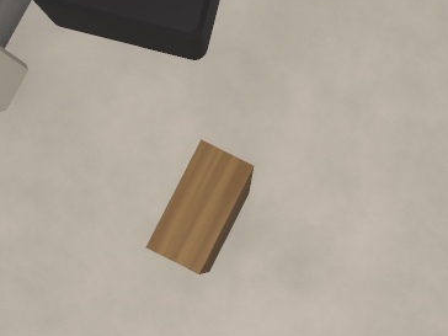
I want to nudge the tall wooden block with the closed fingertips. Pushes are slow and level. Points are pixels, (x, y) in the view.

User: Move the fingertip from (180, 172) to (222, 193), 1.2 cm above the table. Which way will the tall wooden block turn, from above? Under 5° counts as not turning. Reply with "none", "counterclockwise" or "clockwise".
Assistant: clockwise

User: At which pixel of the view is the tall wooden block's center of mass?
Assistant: (205, 216)

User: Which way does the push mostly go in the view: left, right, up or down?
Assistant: right
